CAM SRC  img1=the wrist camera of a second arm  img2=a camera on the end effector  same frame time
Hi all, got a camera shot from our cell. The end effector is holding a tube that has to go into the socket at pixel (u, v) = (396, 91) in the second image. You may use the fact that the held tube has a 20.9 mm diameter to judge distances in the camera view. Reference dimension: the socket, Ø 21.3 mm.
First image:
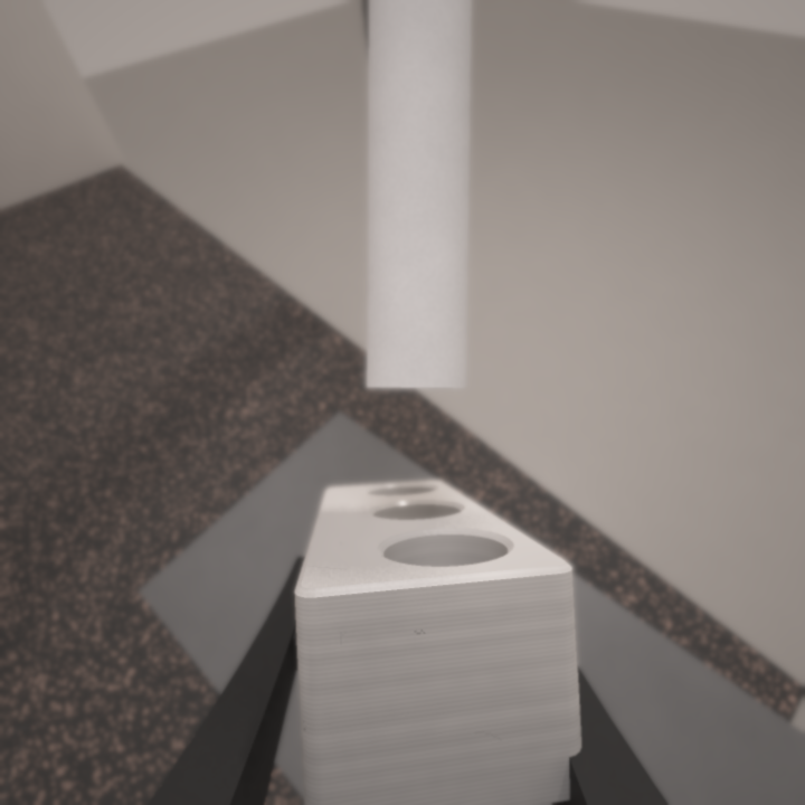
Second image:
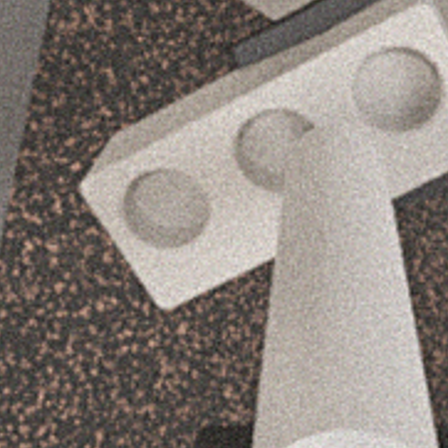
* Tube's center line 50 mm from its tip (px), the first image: (418, 143)
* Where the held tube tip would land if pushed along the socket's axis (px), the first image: (423, 523)
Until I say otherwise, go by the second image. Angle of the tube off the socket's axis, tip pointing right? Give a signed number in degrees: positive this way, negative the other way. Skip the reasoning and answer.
-2
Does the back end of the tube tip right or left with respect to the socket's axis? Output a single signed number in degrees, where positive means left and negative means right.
-2
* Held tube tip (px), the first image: (416, 388)
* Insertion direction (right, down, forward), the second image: [0.01, -0.31, 0.95]
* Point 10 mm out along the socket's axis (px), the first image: (442, 486)
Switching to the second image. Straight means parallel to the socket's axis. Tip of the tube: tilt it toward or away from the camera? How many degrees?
Toward, 4°
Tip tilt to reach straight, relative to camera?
4° toward the camera.
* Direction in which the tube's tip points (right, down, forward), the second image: [-0.02, -0.25, 0.97]
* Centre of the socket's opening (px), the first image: (444, 544)
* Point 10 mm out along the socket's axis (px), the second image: (398, 105)
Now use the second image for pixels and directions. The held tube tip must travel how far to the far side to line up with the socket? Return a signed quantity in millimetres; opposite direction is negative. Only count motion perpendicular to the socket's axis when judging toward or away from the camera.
-8.3
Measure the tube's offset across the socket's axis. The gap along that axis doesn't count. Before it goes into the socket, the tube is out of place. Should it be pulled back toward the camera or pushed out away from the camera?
Pulled back
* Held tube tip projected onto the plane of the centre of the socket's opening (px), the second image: (337, 127)
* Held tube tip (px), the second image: (335, 171)
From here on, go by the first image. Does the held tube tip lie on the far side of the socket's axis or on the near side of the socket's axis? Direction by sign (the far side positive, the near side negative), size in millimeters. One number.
16.1
